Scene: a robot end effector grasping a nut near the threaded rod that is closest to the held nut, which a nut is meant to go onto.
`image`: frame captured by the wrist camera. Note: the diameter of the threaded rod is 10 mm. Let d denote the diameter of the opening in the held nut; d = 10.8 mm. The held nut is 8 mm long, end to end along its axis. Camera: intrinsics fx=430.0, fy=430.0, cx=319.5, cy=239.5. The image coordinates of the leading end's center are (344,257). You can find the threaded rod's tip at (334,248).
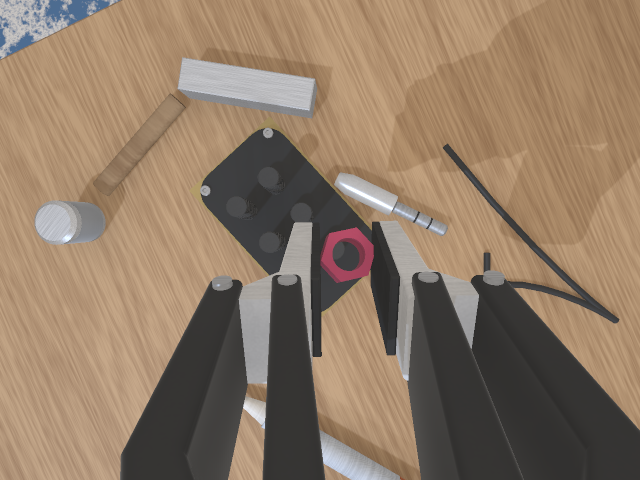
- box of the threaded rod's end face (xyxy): [323, 238, 344, 259]
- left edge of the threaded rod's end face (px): (323,248)
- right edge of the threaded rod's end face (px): (344,248)
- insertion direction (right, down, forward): [0.00, 0.00, 1.00]
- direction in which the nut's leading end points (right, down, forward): [-0.12, 0.15, 0.98]
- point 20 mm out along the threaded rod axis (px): (335,250)
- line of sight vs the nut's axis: 12 degrees
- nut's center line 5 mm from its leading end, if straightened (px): (345,257)
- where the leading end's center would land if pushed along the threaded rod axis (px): (338,252)
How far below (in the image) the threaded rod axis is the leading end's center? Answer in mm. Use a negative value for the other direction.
1.7
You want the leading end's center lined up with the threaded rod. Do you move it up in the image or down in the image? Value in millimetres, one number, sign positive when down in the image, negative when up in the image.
-1.7
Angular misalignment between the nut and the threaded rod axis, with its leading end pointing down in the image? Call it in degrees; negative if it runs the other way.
8
